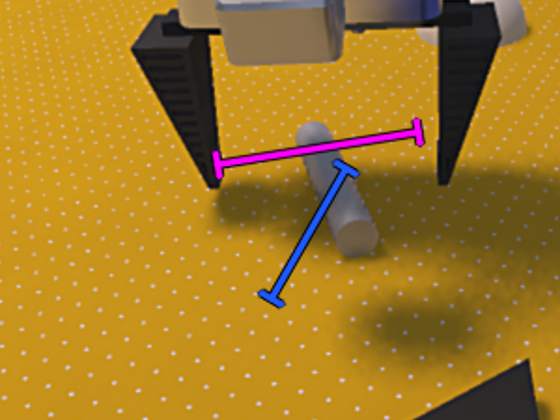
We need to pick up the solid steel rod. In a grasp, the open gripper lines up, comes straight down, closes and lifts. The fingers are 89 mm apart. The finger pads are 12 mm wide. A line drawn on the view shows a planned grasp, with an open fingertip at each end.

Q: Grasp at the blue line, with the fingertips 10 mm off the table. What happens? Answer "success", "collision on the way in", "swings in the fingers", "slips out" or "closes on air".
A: collision on the way in
